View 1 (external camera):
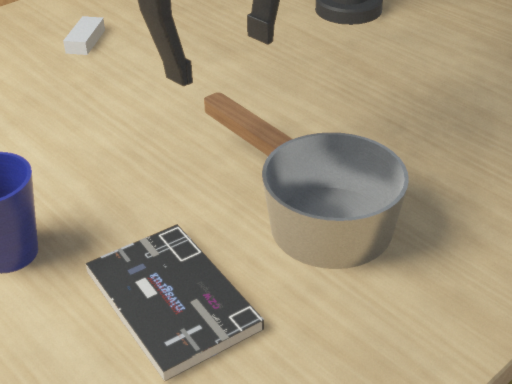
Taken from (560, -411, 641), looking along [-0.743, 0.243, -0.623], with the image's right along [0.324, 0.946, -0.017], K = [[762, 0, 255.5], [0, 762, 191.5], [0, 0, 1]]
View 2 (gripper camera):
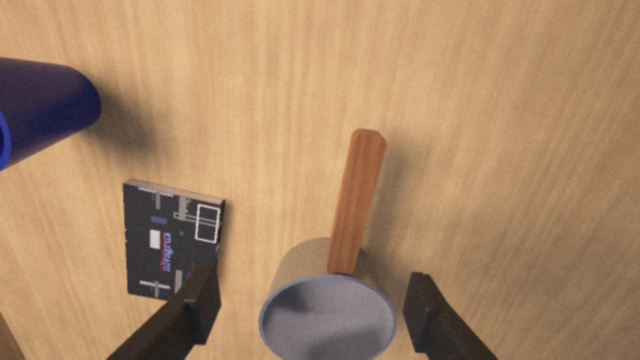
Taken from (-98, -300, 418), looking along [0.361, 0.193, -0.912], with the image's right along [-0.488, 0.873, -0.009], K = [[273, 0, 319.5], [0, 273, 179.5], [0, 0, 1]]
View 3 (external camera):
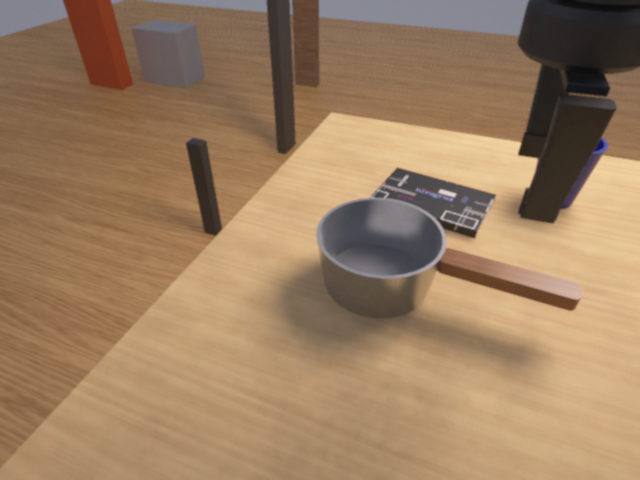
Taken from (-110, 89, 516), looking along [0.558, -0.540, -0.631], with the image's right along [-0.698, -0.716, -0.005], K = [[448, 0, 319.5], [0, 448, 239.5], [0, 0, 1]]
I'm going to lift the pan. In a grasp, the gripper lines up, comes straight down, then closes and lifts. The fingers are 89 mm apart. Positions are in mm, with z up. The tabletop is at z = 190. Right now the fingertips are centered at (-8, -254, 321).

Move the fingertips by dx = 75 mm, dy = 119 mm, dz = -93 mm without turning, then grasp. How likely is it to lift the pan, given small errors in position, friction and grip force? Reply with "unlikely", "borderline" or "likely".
likely

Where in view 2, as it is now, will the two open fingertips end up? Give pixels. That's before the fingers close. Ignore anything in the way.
(340, 308) and (432, 311)

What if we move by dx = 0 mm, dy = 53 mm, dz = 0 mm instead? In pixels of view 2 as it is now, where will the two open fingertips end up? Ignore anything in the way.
(316, 323) and (489, 330)

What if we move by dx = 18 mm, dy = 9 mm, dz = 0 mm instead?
(224, 315) and (399, 321)

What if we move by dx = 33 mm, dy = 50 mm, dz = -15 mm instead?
(287, 332) and (433, 337)

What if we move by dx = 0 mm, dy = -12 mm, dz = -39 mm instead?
(222, 228) and (371, 234)
